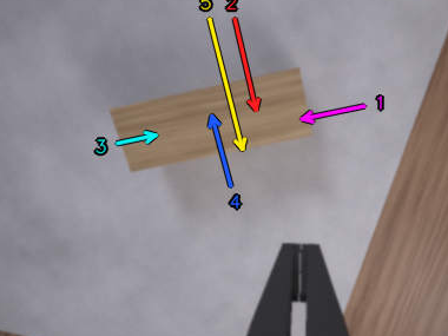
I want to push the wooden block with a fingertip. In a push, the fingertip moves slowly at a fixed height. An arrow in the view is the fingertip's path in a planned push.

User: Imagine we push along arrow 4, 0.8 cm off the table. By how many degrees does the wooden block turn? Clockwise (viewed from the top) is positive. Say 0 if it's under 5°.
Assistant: 17
